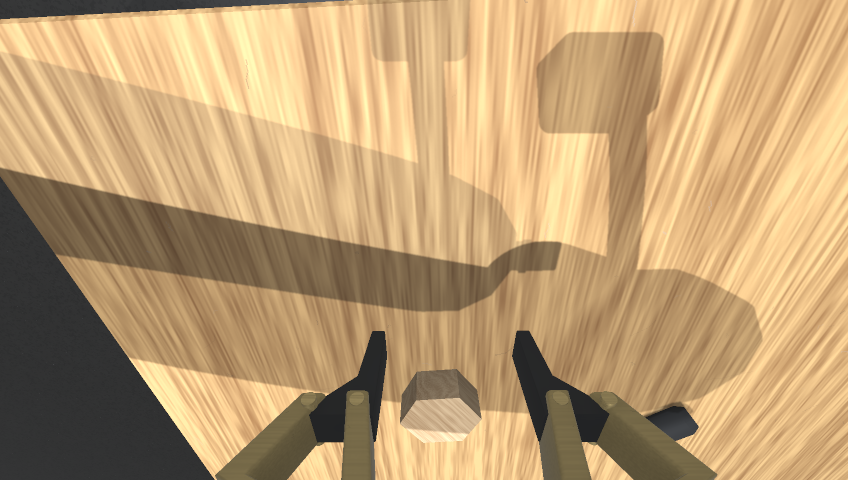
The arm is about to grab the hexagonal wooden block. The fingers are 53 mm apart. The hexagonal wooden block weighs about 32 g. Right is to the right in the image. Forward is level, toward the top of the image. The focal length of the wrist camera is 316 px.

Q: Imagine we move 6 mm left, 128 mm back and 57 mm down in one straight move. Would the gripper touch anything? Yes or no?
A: Yes
